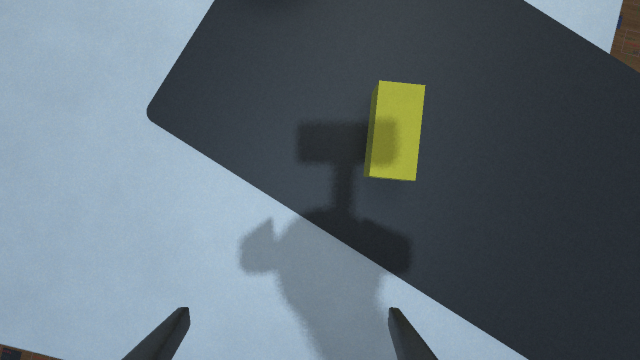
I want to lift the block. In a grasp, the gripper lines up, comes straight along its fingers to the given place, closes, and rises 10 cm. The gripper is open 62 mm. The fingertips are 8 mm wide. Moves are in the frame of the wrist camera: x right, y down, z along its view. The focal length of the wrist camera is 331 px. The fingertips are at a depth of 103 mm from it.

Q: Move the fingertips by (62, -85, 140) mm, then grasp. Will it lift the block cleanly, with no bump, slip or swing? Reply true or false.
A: true

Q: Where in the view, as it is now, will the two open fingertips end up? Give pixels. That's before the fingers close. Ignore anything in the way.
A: (348, 122) and (433, 122)

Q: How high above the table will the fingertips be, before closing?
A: 12 mm
